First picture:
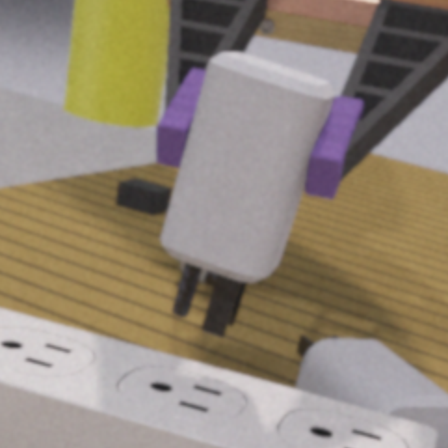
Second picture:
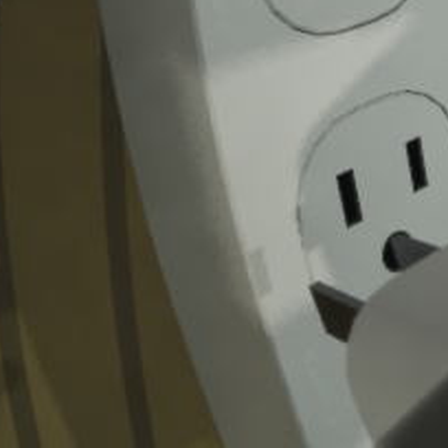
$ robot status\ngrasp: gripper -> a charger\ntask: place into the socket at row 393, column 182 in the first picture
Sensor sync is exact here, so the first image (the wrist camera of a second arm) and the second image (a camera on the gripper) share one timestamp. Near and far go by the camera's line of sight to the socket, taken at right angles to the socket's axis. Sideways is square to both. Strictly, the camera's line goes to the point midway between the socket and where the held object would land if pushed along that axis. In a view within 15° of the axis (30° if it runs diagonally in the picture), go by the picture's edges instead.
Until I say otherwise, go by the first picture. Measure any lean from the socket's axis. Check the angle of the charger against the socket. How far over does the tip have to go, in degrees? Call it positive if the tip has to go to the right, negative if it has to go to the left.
+7°
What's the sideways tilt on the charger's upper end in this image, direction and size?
Right, 7°
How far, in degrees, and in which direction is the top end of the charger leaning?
7° to the right
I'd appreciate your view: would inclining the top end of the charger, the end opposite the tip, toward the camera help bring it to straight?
Yes
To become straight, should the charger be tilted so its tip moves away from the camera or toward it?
It should be tilted so its tip moves away from the camera.
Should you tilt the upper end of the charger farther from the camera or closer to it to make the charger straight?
closer
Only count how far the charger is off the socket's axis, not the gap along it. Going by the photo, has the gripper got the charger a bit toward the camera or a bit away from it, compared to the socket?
A bit away from the camera, 17 mm.
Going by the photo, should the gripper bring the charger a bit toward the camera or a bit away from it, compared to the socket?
A bit toward the camera, 17 mm.
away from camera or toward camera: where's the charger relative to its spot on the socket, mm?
away from camera, 17 mm
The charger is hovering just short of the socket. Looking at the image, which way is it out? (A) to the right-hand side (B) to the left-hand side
A
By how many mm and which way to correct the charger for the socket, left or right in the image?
1 mm left
